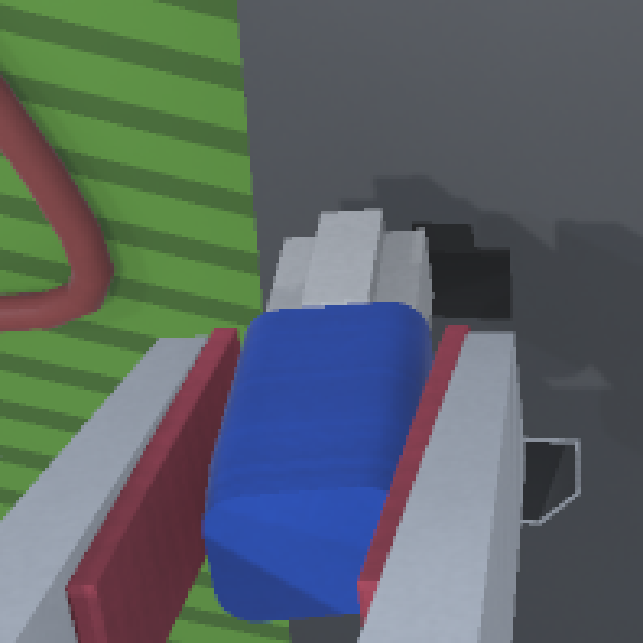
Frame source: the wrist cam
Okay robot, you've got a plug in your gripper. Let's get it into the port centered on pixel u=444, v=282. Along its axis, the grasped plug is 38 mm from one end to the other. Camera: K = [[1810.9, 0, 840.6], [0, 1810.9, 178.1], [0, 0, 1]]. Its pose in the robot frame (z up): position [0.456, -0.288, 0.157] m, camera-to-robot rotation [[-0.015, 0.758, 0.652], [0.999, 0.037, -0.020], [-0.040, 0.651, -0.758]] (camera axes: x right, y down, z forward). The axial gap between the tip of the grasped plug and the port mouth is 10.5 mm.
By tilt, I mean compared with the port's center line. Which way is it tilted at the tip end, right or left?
left
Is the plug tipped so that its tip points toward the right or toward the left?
Its tip points toward the left.
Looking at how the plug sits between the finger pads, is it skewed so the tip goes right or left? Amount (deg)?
7° left
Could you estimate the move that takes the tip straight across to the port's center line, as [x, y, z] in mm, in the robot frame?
[5.6, 4.5, 2.0]
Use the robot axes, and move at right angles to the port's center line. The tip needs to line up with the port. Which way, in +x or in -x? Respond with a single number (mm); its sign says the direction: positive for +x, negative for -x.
5.6
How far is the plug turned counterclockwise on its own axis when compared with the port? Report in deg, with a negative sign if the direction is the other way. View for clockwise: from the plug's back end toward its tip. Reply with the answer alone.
2
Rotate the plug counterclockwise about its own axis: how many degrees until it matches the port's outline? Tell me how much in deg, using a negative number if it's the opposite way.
-2
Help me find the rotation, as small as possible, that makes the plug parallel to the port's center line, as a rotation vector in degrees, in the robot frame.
[10, -7, 3]
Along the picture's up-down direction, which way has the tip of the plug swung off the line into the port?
Upward
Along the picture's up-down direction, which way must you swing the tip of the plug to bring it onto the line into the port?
Downward
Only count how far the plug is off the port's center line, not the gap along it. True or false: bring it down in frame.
True
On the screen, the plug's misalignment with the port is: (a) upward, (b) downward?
(a) upward
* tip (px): [360, 265]
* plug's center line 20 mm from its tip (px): [336, 399]
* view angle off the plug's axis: 31°
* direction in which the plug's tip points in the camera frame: [-0.14, -0.47, 0.87]
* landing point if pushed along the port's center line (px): [392, 219]
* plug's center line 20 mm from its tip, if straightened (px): [286, 371]
